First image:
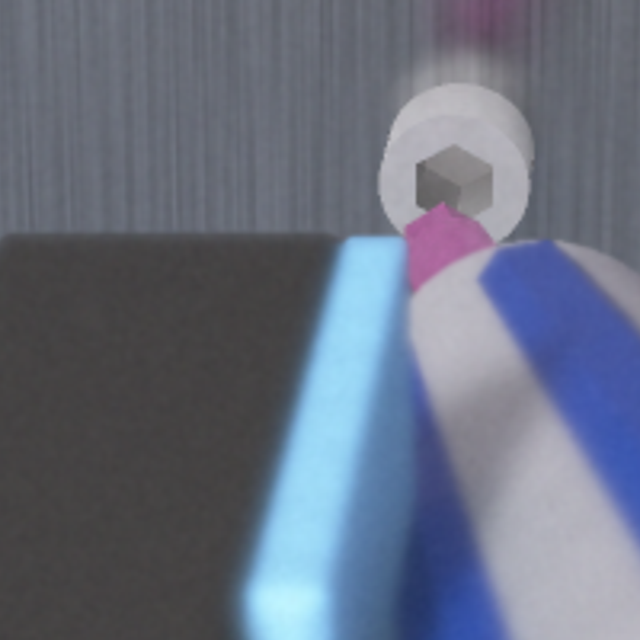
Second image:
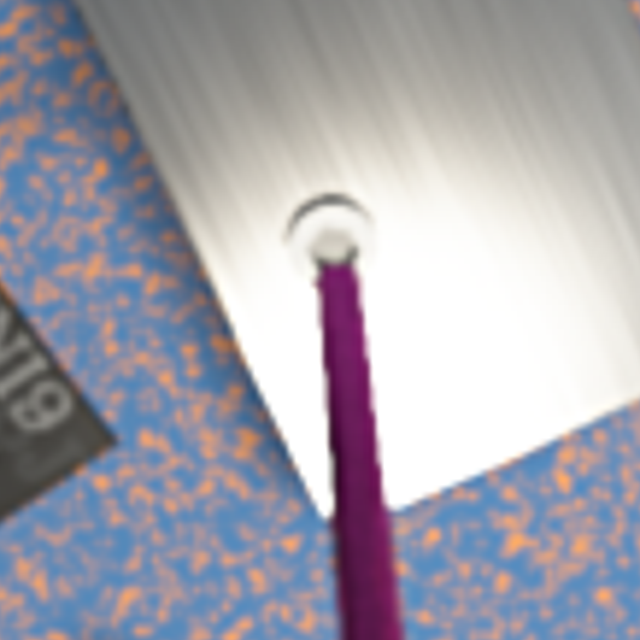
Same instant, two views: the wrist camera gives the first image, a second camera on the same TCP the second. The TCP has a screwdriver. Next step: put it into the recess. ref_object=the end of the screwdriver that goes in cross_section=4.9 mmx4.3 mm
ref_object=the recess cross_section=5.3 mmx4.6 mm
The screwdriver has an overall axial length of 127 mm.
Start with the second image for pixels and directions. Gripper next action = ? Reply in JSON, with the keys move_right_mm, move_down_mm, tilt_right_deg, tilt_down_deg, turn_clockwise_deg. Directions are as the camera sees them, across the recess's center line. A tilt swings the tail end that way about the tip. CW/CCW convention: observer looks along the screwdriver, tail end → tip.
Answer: {"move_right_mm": -0.1, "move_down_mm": -0.5, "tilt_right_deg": -1, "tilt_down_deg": -20, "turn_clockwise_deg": 1}
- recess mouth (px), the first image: [454, 185]
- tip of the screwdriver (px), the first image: [442, 246]
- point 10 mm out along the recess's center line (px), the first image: [440, 255]
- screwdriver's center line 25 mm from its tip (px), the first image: [470, 295]
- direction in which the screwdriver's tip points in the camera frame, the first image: [-0.14, 0.08, 0.99]
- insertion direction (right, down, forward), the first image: [0.00, -0.25, 0.97]
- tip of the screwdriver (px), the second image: [338, 280]
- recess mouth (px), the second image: [333, 251]
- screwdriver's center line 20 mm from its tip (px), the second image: [351, 415]
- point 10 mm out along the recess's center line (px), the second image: [338, 275]
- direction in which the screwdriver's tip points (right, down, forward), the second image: [-0.02, -0.60, 0.80]
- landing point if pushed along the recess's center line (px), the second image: [334, 256]
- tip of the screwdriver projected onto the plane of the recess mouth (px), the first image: [456, 177]
